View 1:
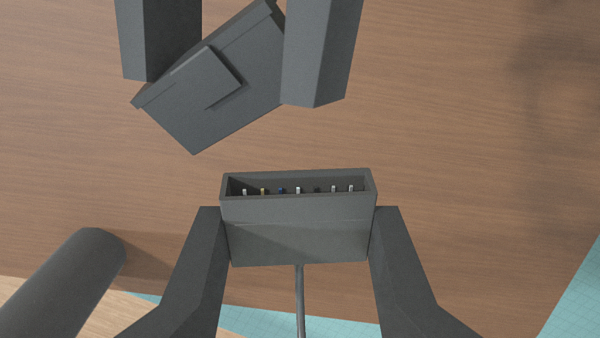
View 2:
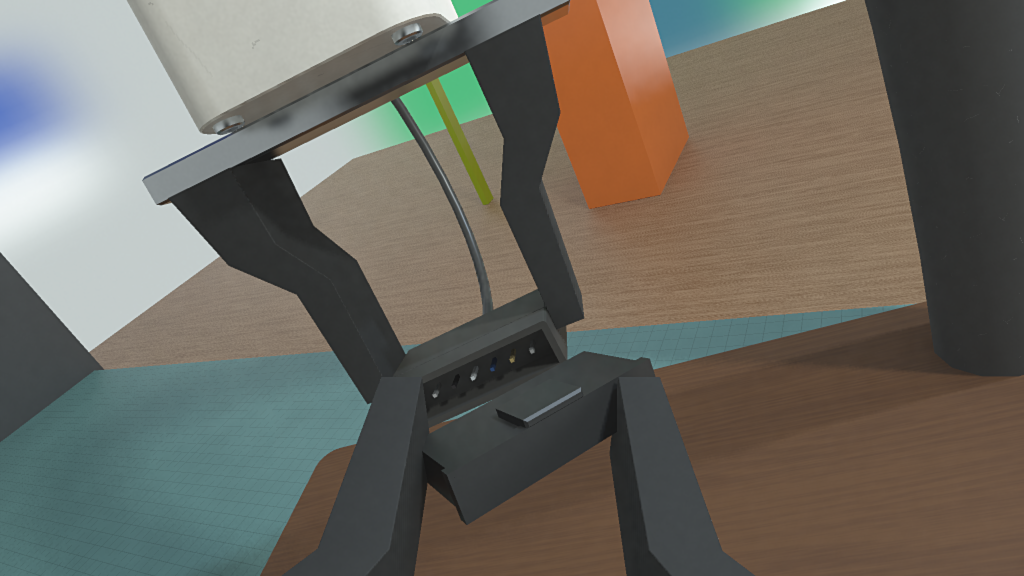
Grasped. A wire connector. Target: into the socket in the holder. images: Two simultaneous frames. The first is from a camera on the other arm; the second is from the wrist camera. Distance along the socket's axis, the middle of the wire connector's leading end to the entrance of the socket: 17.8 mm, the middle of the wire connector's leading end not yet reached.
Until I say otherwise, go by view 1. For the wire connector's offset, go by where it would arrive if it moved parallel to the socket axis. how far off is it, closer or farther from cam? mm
farther, 1.4 mm
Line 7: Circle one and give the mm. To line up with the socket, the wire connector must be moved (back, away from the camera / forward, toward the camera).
Forward, toward the camera, 1.4 mm
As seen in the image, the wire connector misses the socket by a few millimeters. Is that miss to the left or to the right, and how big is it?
To the left, 8.9 mm
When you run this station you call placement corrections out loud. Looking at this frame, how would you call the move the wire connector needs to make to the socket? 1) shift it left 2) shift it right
2
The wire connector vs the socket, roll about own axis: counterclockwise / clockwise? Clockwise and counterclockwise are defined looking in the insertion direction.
Clockwise
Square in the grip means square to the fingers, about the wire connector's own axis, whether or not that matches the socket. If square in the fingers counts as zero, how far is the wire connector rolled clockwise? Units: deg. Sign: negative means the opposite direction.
-21
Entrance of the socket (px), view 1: (298, 183)
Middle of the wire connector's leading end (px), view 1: (253, 114)
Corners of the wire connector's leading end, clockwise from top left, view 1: (202, 138), (320, 67), (318, 84), (193, 156)
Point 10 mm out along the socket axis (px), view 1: (297, 147)
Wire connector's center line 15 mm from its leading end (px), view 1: (201, 55)
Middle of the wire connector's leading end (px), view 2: (509, 412)
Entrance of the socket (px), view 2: (471, 381)
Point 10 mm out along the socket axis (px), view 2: (464, 405)
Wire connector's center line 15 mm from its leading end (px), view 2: (559, 433)
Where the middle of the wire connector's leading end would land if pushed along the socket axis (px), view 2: (516, 367)
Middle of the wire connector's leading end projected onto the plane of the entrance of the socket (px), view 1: (259, 181)
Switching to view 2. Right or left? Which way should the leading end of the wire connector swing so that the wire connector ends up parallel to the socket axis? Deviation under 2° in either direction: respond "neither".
Right
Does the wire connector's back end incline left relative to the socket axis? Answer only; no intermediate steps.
No
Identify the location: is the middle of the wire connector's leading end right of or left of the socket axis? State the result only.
Right
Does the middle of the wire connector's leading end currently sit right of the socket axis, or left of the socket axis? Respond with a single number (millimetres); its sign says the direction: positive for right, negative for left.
7.6
